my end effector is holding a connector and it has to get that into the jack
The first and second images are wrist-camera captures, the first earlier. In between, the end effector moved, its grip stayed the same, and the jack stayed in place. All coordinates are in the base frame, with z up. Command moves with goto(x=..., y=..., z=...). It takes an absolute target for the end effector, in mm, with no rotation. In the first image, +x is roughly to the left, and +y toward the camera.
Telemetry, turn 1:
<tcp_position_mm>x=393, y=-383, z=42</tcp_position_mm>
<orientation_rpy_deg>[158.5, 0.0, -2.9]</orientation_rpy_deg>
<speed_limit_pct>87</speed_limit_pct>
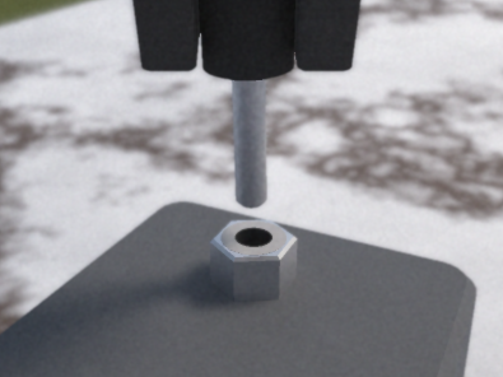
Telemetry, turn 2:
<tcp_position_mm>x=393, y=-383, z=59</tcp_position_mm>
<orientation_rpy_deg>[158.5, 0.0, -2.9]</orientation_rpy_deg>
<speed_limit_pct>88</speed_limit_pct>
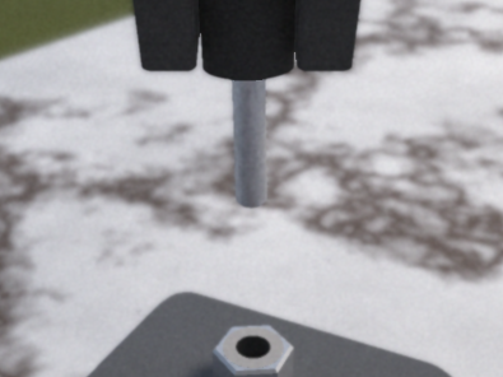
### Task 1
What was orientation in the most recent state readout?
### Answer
[158.5, 0.0, -2.9]

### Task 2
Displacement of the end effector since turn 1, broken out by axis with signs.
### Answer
x=0, y=0, z=17
